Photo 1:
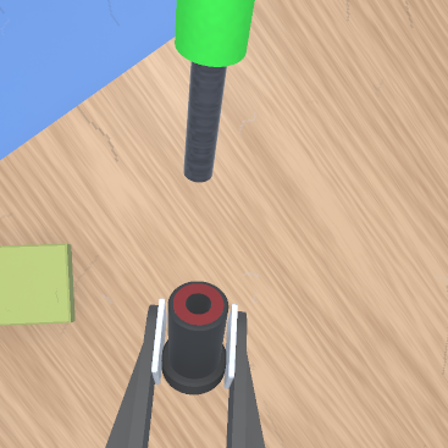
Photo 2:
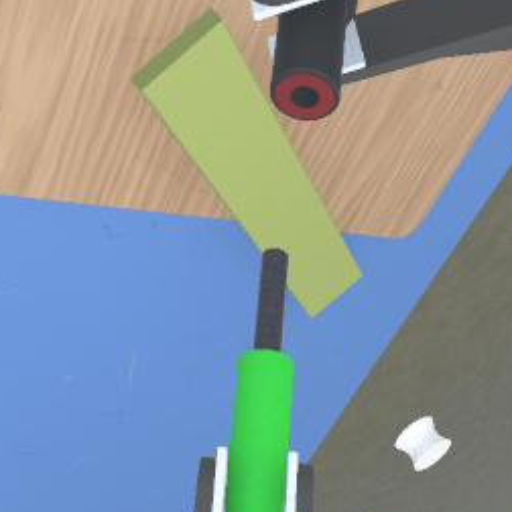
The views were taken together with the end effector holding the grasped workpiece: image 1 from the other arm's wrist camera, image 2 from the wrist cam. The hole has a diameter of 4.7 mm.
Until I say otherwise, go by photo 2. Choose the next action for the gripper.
Swing the grasped workpiece's rear end 3° away from the camera, pivoting on its leading end. Shift the grasped workpiece 2 mm right and 2 mm towards the camera. Then slide it straight in.
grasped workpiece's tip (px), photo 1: (197, 175)
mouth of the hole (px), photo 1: (198, 303)
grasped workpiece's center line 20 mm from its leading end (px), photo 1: (212, 27)
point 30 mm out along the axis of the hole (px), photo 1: (208, 170)
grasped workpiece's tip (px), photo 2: (275, 253)
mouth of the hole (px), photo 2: (304, 97)
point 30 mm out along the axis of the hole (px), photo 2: (287, 264)
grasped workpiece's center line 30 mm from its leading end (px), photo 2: (259, 443)
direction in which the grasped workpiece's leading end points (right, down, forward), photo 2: [0.06, -0.93, 0.37]
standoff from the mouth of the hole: 27 mm
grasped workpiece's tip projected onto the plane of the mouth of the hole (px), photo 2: (291, 105)
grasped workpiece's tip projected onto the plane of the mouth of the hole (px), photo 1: (191, 292)
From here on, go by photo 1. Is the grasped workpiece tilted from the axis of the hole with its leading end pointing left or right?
left
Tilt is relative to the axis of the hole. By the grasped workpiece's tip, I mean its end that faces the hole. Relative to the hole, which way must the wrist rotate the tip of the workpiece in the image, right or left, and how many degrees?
Right, 2 degrees
